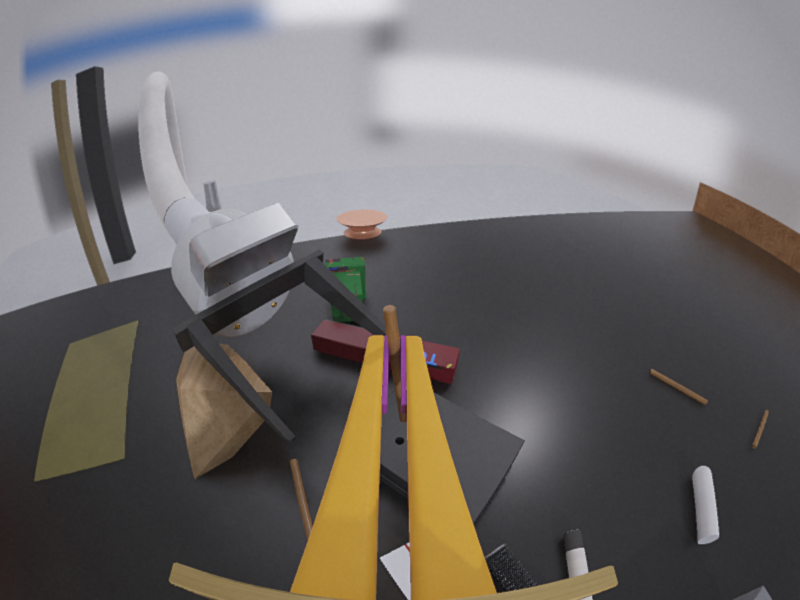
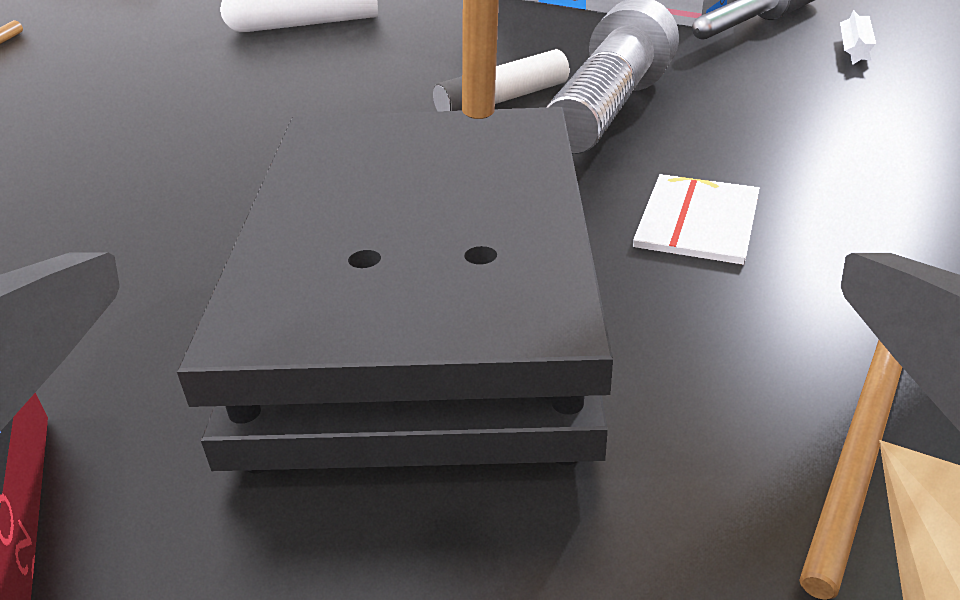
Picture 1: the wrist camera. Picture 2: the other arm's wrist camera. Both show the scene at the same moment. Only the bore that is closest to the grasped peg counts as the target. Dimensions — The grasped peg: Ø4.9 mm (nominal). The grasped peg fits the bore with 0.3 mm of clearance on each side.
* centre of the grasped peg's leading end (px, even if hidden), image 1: (404,419)
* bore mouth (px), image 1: (399,440)
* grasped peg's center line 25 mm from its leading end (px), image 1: (399,386)
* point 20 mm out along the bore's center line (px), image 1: (400,420)
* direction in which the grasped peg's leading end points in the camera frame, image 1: [0.09, 0.84, 0.54]
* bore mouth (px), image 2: (480,255)
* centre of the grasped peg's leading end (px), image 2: (478,112)
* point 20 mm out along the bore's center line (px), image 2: (475,144)
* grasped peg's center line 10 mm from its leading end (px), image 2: (479,49)
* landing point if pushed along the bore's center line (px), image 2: (483,245)
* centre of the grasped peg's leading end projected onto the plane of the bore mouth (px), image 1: (403,444)

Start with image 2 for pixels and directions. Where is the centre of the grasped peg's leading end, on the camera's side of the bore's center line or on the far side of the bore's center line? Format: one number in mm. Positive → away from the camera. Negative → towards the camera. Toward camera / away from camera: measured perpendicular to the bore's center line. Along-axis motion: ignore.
2.9

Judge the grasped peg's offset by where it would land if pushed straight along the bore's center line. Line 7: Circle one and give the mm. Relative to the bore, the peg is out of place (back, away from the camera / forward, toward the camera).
Back, away from the camera, 2.9 mm

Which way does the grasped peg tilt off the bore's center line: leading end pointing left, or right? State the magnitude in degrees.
3° left

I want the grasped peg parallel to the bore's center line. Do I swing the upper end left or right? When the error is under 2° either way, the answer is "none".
left

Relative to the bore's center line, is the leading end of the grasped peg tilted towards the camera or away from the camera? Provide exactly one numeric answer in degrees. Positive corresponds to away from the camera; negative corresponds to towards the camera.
5

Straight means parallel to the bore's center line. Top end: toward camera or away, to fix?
away
